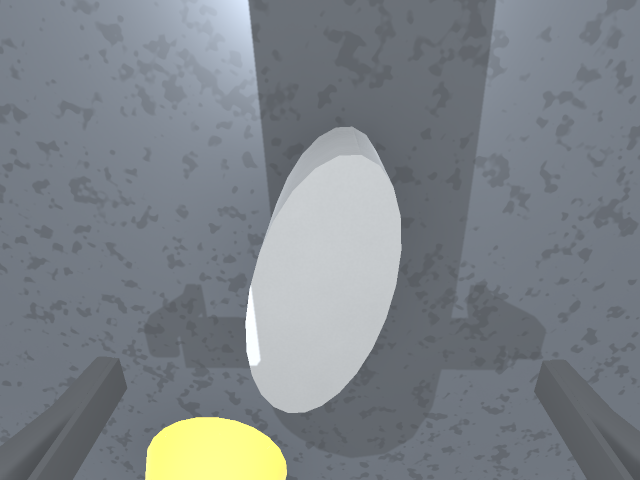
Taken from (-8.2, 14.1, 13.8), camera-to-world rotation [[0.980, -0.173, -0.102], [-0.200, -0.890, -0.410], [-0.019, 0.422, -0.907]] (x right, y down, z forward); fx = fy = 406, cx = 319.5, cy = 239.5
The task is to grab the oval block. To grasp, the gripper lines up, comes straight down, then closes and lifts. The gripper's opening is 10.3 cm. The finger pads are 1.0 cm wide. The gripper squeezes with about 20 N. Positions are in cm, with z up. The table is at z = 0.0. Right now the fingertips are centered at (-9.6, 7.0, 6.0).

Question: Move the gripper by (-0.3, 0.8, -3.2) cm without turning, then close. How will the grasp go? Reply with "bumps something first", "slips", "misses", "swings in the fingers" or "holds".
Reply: holds

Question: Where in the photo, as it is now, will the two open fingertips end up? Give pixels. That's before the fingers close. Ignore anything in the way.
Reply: (153, 280) and (480, 281)
